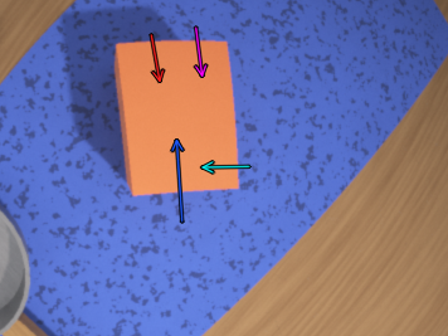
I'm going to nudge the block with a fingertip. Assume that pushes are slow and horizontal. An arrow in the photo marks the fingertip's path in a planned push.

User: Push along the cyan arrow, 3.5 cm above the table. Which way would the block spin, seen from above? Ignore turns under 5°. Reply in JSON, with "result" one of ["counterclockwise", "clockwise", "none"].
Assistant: {"result": "clockwise"}
